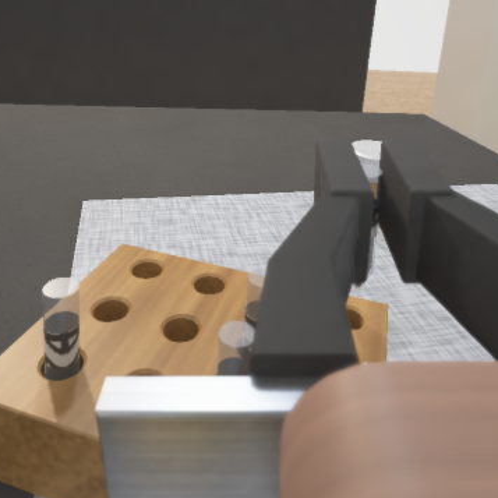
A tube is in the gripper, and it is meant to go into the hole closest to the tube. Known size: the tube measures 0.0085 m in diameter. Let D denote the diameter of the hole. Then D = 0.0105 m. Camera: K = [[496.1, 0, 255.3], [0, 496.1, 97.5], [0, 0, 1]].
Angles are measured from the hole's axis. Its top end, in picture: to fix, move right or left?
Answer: right
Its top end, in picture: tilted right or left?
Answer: left
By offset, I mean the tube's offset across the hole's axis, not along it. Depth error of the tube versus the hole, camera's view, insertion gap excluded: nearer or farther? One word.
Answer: farther
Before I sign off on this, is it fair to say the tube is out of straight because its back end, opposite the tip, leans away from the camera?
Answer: No
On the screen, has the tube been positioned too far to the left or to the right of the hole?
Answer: It has been positioned too far to the right.
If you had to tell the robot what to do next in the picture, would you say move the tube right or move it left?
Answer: I'd say move it left.
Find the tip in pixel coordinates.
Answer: (357, 287)
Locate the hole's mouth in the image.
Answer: (347, 316)
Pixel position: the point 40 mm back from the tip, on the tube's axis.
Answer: (366, 171)
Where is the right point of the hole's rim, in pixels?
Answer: (364, 320)
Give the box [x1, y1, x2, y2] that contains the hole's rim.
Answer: [330, 305, 364, 328]
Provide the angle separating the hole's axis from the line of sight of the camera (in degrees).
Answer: 54 degrees
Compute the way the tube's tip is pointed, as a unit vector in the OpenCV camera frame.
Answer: [0.00, 0.95, 0.32]
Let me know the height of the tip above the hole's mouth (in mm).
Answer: 9.8 mm
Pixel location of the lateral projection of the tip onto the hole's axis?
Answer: (351, 288)
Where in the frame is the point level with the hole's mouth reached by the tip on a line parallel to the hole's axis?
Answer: (353, 314)
